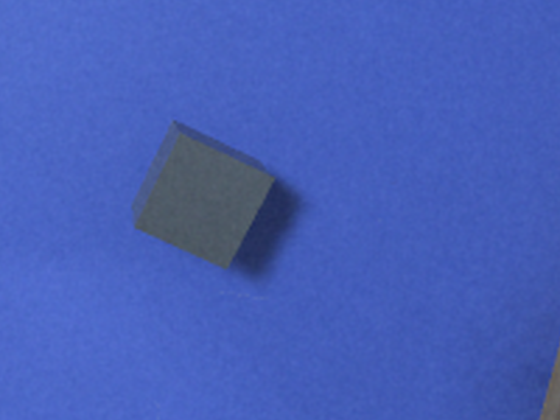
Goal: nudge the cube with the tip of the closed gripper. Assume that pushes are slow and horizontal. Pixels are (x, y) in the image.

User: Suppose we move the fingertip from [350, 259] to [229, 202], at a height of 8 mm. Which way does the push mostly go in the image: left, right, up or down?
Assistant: left

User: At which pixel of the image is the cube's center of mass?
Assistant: [199, 192]

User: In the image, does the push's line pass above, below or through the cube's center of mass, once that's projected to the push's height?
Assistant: Through it

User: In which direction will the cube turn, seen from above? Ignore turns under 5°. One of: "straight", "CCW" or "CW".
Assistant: straight
